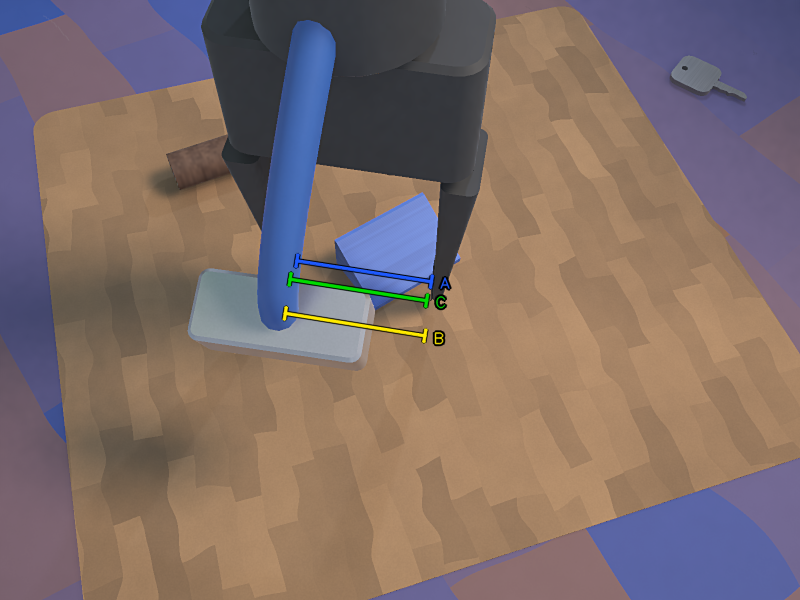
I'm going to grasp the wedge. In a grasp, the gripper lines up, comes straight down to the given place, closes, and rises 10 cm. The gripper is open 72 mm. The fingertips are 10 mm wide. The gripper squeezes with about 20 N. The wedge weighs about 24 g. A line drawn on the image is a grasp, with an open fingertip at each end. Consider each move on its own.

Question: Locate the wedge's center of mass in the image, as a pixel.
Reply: [393, 248]

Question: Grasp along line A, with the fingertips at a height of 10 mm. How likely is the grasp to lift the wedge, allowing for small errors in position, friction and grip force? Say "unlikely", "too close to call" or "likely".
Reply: unlikely

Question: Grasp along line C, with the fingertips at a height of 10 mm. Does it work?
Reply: No
